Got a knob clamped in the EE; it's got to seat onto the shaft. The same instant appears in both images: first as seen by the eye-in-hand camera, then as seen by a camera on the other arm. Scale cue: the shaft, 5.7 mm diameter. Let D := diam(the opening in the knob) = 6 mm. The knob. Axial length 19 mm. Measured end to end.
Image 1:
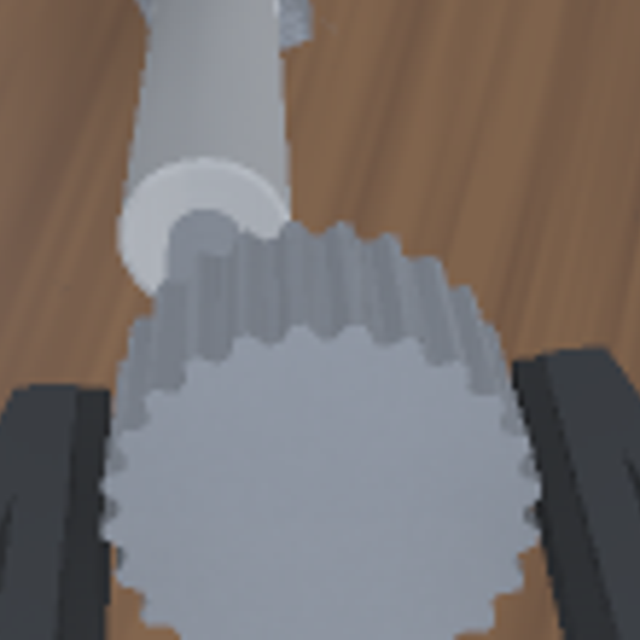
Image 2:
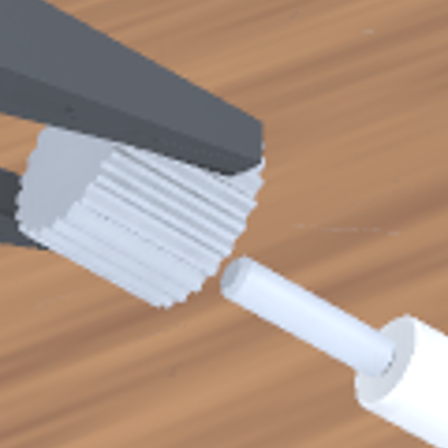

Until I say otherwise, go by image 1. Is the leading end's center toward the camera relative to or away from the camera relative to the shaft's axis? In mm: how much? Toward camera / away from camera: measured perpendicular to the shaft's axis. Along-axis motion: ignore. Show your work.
Image 1: leading end at [312, 394], shaft at [200, 355]
Image 2: leading end at [203, 217], shaft at [230, 273]
Let g be the gap along the axis, d the offset away from image 1's camera, and s the offset to the right in image 1
s ≈ 7.1 mm
In image 1 it looks 2.3 mm out along the axis: 0.37 g + 0.93 d - 0.05 s = 2.3
In image 2 it looks 6.2 mm out along the axis: 0.9 g - 0.21 d - 0.37 s = 6.2
Solving: g = 9.6 mm, d = -1.0 mm
So: toward, 1.0 mm

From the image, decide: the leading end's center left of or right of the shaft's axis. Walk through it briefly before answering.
Leading end at [312, 394], shaft at [200, 355]
Gap along the axis ≈ 9.6 mm
Pushed straight on, it lands at [308, 342]
Its miss has a component of 107.7 px right
Scale that way ≈ 15.13 px/mm
Offset = 107.7 / 15.13 = 7.1 mm
So: right

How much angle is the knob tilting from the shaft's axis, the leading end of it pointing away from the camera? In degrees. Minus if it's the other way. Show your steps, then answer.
Leading end at [312, 394]
10 mm back along its center line: [317, 454]
If it were straight, that would be at [317, 455]
The difference has a component of 0.7 px toward the camera
At about 14.6 px/mm, that's 0.7 / 14.6 = 0.0 mm
Its tail end leans asin(0.0 / 10) = 0° that way
So: 0

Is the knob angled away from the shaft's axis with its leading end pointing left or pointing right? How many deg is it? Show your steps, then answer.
Leading end at [312, 394]
10 mm back along its center line: [317, 454]
If it were straight, that would be at [317, 455]
The difference has a component of 0.3 px left
At about 17.12 px/mm, that's 0.3 / 17.12 = 0.0 mm
Its tail end leans asin(0.0 / 10) = 0° that way
So: 0°
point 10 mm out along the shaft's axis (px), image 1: [198, 410]
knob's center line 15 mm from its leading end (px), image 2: [102, 159]
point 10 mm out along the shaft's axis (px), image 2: [166, 238]
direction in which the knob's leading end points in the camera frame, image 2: [0.80, 0.43, 0.42]
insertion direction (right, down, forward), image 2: [0.80, 0.43, 0.42]
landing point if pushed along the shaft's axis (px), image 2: [265, 253]
